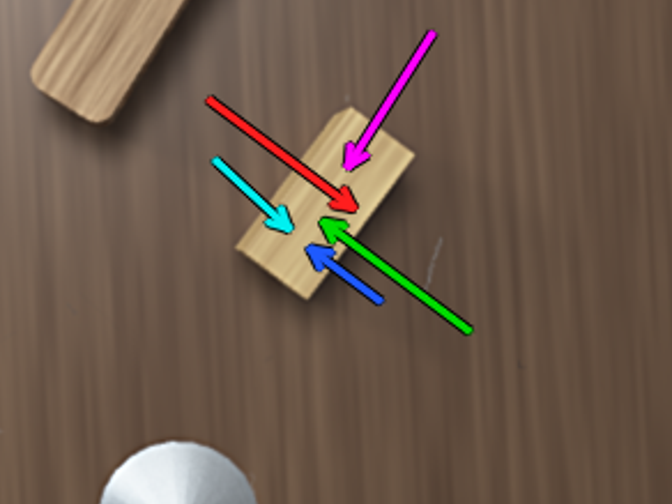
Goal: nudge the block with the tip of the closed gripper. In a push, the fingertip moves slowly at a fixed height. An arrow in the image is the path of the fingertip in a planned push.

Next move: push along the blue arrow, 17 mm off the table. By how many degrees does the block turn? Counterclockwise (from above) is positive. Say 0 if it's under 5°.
-24

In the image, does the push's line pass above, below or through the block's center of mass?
Below it

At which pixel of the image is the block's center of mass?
(321, 203)

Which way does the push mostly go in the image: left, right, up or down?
left

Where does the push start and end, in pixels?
From (379, 300) to (310, 249)
